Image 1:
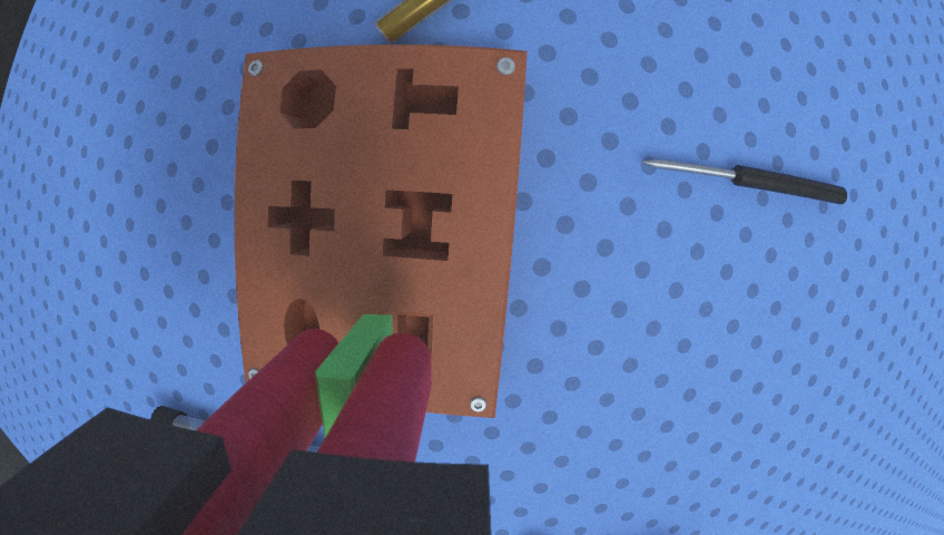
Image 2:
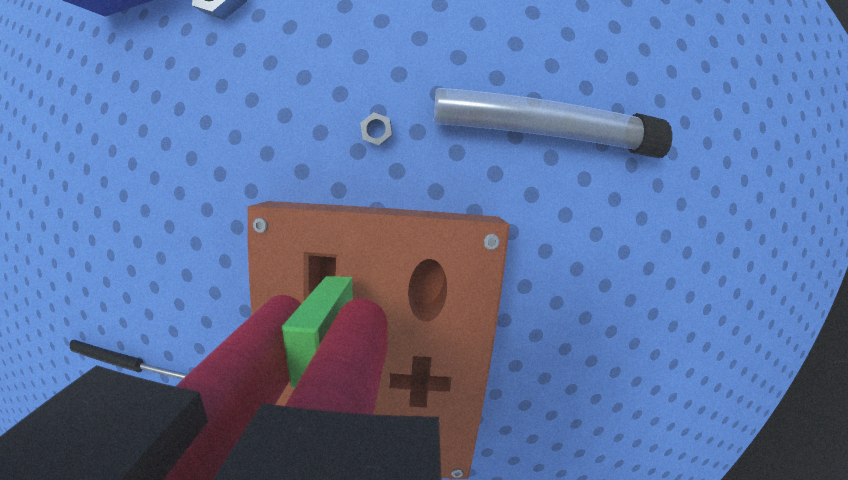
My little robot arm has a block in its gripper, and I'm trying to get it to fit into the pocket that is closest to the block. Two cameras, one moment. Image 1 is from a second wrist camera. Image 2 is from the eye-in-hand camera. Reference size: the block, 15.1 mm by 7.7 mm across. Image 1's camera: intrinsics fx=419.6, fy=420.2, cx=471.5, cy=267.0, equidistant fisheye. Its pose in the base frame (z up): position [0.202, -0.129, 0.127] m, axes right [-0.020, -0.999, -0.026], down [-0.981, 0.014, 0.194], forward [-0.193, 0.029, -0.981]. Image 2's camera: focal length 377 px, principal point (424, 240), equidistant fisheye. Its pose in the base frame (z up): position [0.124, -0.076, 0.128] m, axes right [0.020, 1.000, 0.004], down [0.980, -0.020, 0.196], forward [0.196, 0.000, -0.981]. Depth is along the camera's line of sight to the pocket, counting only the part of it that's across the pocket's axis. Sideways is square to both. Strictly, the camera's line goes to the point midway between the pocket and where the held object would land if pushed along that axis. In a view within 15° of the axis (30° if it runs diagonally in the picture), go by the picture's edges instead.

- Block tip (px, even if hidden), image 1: (379, 340)
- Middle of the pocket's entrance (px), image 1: (411, 344)
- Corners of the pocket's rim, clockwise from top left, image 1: (396, 315), (428, 318), (426, 371), (395, 368)
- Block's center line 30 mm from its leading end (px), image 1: (348, 393)
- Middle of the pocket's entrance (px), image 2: (320, 282)
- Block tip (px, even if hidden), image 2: (340, 300)
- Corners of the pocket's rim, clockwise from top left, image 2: (307, 256), (335, 258), (334, 308), (307, 305)
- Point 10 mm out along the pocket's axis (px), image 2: (312, 293)
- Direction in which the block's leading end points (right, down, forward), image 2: [0.01, -0.19, 0.98]
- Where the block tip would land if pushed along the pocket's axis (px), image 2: (344, 293)
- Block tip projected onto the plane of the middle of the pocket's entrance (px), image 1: (384, 332)

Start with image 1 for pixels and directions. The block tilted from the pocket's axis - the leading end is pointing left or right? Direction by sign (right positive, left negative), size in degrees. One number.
-1

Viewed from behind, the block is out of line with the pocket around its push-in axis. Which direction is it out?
Counterclockwise

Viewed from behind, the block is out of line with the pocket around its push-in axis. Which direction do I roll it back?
Clockwise
